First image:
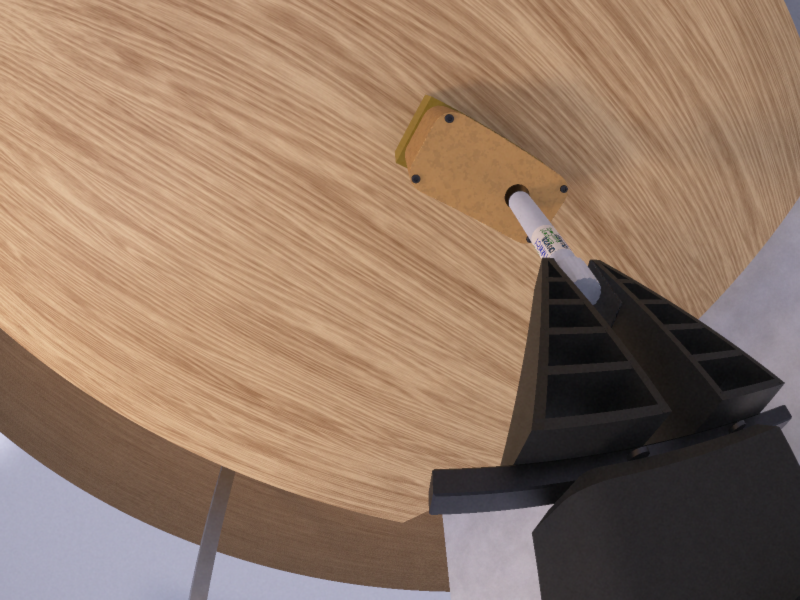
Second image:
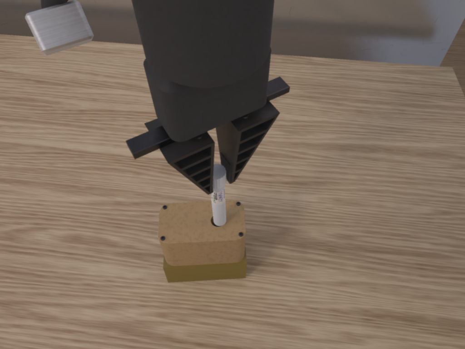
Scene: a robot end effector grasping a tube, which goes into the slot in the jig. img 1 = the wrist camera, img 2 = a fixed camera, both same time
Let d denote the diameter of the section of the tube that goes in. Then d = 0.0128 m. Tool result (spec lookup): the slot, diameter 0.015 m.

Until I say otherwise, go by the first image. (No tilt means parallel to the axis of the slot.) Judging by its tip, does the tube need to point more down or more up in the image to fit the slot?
down
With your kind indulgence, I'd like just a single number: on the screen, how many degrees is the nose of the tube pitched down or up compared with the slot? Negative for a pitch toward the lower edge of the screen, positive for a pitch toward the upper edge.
+3°
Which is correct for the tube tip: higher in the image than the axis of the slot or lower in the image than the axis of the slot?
lower
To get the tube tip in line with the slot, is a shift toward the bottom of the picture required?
no
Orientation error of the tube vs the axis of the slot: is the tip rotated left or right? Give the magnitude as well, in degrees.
2° right
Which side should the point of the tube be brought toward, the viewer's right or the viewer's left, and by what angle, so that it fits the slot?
The viewer's left, 2°
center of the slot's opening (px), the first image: (517, 196)
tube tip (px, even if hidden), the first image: (519, 201)
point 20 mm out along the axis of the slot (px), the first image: (529, 209)
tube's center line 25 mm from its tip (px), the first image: (532, 220)
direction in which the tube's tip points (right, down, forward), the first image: [0.01, -0.61, 0.79]
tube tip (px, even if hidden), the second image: (219, 220)
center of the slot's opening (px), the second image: (218, 220)
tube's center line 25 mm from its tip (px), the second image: (219, 208)
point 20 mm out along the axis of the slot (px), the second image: (217, 209)
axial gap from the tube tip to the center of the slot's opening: 1 mm
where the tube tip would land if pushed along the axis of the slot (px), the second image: (219, 221)
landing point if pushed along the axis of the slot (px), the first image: (518, 200)
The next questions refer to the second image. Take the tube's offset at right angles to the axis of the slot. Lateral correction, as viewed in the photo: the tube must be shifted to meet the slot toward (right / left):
Left
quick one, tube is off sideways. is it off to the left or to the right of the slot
to the right
